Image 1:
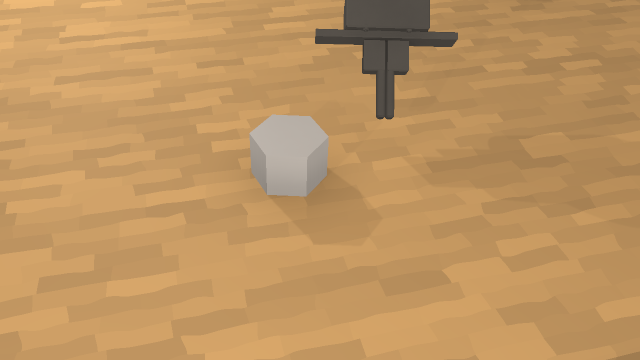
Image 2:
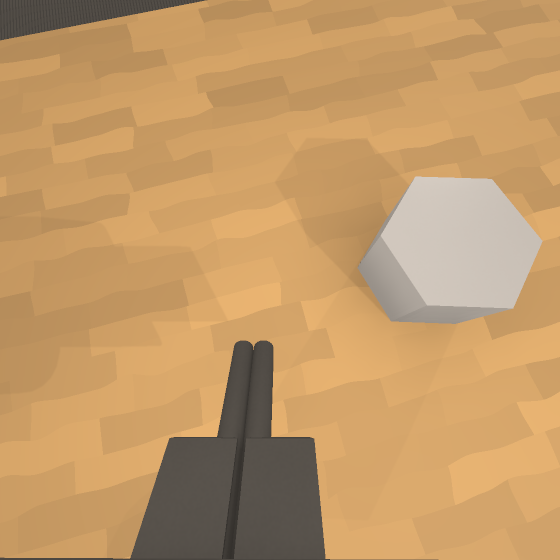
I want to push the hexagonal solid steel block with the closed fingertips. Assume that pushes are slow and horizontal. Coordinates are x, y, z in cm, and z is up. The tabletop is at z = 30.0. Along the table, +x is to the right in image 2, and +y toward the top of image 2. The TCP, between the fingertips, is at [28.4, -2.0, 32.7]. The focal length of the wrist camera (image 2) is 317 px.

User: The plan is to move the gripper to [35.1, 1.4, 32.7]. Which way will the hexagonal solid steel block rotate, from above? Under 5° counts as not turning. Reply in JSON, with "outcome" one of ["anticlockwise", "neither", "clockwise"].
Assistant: {"outcome": "neither"}
